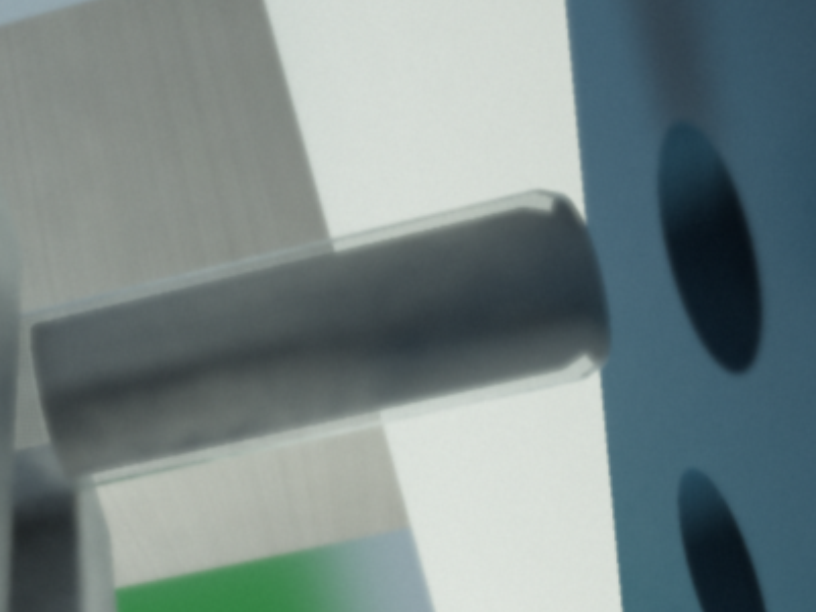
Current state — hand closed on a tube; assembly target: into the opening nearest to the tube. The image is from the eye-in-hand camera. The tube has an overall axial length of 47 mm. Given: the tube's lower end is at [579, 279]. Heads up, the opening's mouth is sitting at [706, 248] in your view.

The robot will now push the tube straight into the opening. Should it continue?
Yes. It's lined up and straight, so guide it straight in.
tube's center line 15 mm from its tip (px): [269, 351]
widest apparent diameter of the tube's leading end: 178 px
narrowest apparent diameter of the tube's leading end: 43 px
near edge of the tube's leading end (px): [601, 274]
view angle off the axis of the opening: 73°
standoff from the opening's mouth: 6.2 mm
